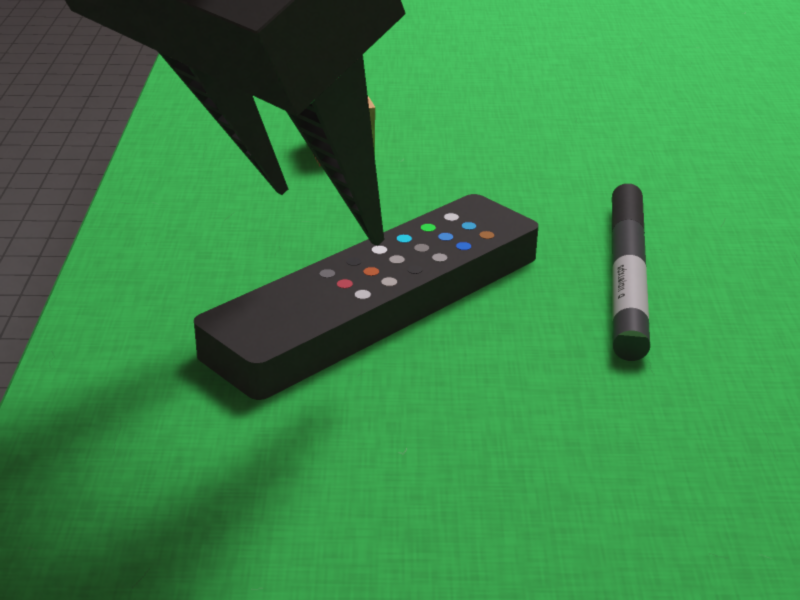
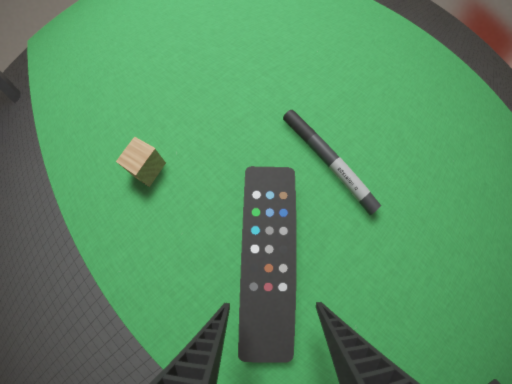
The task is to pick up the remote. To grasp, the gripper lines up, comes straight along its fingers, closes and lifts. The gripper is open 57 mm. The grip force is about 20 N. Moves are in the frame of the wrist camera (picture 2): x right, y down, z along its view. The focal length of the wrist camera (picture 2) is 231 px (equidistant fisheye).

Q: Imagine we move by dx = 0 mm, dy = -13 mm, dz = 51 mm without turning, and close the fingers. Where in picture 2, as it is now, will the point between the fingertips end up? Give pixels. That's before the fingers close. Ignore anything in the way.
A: (269, 264)

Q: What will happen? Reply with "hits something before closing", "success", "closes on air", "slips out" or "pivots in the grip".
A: success
